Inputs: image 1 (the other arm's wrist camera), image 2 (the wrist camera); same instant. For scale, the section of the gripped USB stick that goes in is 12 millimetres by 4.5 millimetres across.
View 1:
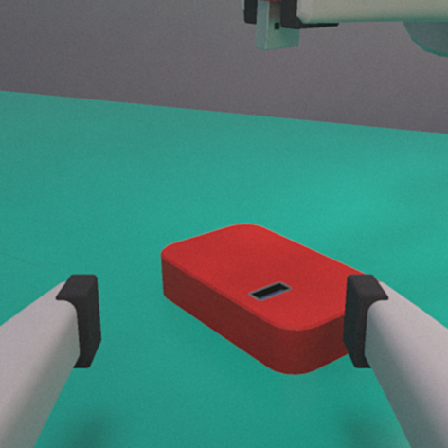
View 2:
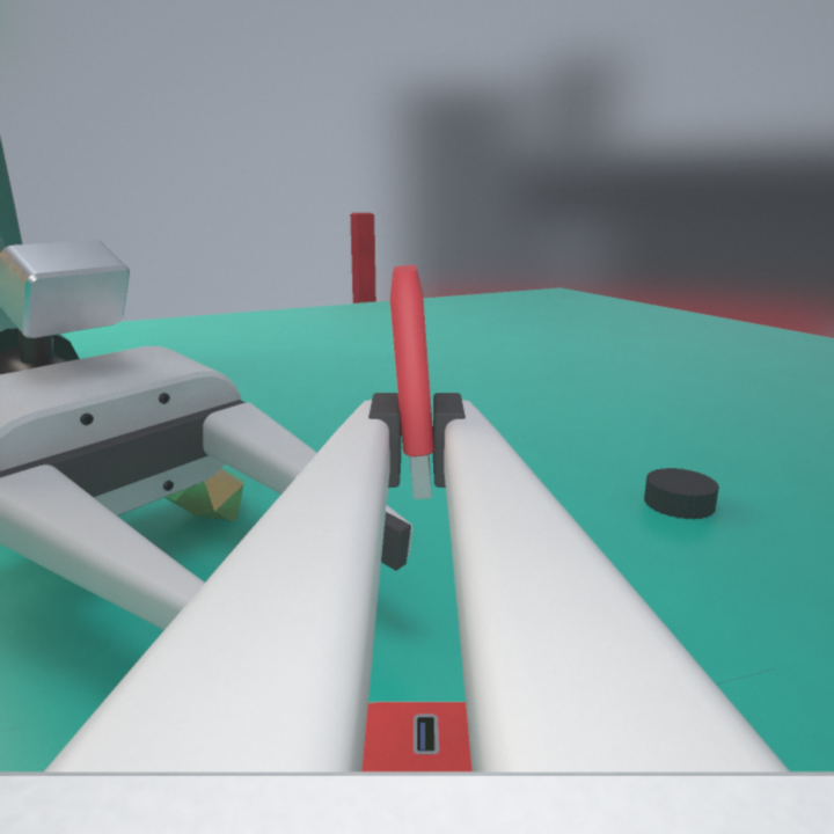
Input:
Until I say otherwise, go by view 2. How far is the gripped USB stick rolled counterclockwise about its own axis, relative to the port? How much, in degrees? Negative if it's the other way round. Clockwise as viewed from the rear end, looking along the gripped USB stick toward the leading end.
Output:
0

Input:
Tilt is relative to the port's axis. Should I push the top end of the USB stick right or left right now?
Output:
Right

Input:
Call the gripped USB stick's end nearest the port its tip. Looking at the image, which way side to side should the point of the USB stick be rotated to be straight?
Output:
Left

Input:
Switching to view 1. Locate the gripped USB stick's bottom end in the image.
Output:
(277, 46)

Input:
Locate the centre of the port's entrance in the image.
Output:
(270, 291)

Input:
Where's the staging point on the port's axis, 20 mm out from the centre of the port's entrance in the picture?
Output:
(271, 233)

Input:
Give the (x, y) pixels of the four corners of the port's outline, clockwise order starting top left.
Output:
(250, 294), (279, 283), (289, 288), (260, 299)

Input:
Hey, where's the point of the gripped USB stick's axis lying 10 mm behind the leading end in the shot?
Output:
(280, 6)

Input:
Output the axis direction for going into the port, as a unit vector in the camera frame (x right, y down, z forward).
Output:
[0.01, 0.88, 0.48]

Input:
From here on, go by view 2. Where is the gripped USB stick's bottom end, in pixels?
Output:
(422, 488)

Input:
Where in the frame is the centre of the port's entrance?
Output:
(425, 733)

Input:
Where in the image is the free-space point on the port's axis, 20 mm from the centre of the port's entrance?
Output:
(426, 674)

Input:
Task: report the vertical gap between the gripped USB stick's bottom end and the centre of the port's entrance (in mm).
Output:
74.6 mm

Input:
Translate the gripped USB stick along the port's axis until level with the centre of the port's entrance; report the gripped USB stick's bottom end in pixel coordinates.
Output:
(421, 730)

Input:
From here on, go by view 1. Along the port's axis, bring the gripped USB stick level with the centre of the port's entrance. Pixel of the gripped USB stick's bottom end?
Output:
(270, 293)
